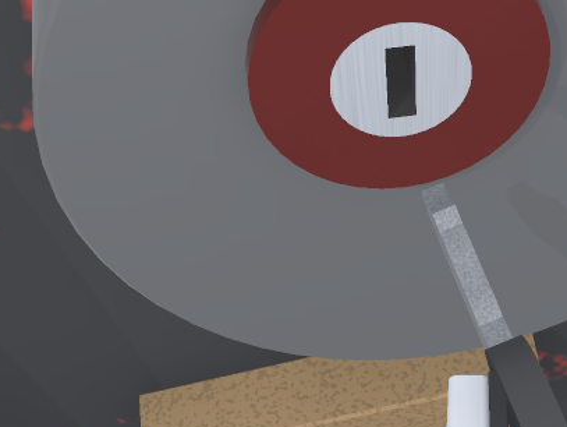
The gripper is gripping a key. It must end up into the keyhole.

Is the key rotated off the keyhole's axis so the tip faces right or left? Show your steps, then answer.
Tip at (434, 194)
20 mm back along its center line: (506, 361)
If it were straight, that would be at (469, 369)
The difference has a component of 37.2 px right
At about 11.13 px/mm, that's 37.2 / 11.13 = 3.3 mm
Its back end leans asin(3.3 / 20) = 9° that way, so its tip points left
Answer: left

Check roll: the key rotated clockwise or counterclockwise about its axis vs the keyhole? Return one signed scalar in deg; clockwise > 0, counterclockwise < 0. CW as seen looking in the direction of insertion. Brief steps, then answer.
Across its tip, its midline runs from (423, 199) to (445, 190)
Matched to the keyhole, that would run from (423, 197) to (445, 191)
So it's rolled about 12° counterclockwise
Answer: -12

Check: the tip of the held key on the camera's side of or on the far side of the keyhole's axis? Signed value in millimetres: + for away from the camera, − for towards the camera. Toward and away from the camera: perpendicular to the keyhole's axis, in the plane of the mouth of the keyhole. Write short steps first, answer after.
Tip at (434, 194), keyhole at (401, 83)
Gap along the axis ≈ 11.4 mm
Pushed straight in, it lands at (416, 106)
Its miss has a component of 26.7 px away from the camera
Scale that way ≈ 7.6 px/mm
Offset = 26.7 / 7.6 = 3.5 mm
Answer: 3.5

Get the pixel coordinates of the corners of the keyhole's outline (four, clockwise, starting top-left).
(384, 48), (415, 44), (416, 115), (388, 118)

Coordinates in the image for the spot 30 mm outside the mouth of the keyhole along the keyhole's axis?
(451, 338)

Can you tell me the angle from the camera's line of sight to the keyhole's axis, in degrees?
44

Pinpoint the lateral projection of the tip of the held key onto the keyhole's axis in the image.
(418, 172)
